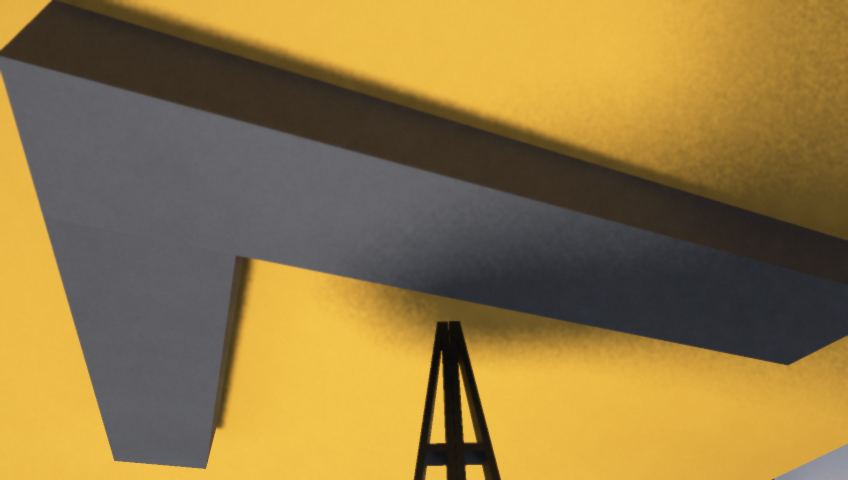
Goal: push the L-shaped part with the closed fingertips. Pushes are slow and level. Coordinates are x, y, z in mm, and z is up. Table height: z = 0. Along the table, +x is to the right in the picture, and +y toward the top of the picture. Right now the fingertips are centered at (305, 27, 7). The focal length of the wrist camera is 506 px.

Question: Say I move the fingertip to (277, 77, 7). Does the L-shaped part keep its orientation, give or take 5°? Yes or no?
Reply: No

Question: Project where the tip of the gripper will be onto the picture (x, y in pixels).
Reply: (281, 167)
